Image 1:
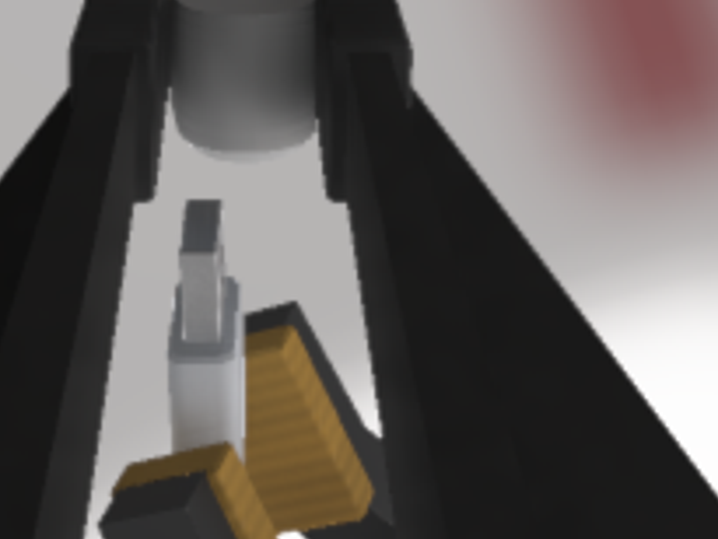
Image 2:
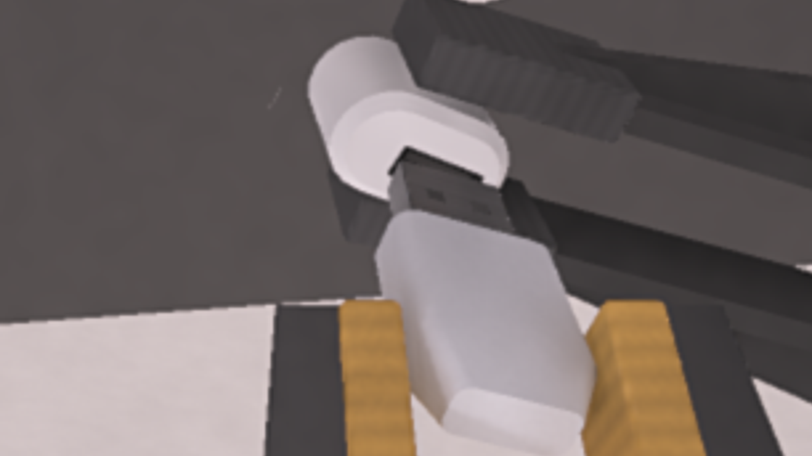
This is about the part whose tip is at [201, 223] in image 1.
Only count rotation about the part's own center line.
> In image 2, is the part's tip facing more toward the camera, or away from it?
away
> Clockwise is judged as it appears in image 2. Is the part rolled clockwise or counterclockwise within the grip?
clockwise
